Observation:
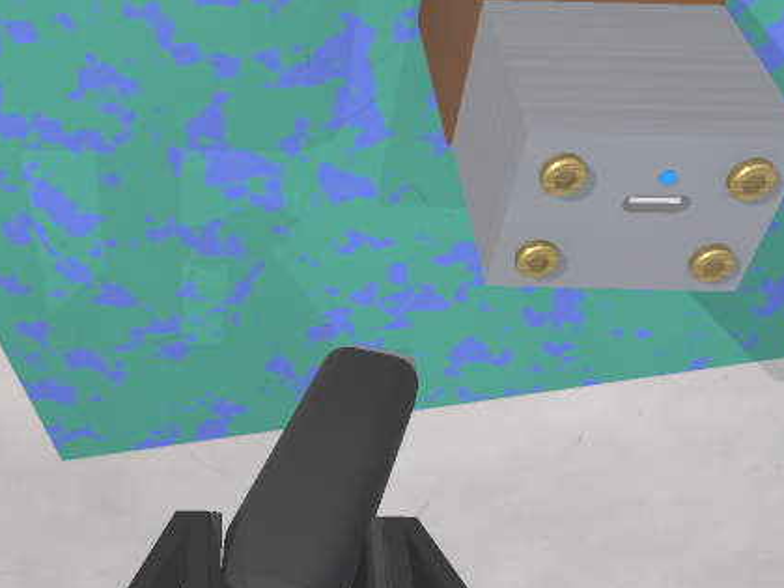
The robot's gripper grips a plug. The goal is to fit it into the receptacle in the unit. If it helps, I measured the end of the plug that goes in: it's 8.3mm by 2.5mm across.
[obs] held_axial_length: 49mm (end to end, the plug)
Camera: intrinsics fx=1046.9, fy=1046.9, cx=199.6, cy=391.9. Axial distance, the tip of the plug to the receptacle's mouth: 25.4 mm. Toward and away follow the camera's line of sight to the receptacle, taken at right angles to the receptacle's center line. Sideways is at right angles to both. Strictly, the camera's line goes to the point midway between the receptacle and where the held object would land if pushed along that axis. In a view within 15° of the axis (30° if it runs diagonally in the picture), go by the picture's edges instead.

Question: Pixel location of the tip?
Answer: (380, 358)
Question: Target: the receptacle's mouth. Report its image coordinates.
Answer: (656, 204)
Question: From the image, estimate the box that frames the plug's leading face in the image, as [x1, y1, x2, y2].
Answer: [344, 343, 416, 373]
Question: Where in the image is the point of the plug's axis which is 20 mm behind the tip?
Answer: (344, 436)
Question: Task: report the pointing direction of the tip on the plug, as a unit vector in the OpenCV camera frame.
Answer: [0.32, -0.41, 0.85]
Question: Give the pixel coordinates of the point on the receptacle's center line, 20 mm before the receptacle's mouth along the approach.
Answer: (704, 309)
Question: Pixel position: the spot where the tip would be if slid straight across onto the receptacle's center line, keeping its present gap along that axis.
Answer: (718, 342)
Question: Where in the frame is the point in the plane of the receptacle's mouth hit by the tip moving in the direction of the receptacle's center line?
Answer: (362, 221)
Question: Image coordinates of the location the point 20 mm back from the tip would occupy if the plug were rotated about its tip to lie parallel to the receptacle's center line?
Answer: (398, 498)
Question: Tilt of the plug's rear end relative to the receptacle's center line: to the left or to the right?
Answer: Left
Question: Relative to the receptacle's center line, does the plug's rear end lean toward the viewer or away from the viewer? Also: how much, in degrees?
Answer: 26° toward
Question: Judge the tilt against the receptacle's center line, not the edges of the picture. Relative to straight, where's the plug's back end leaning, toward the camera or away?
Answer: It's leaning toward the camera.
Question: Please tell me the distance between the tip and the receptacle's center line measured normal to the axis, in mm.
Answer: 37.4
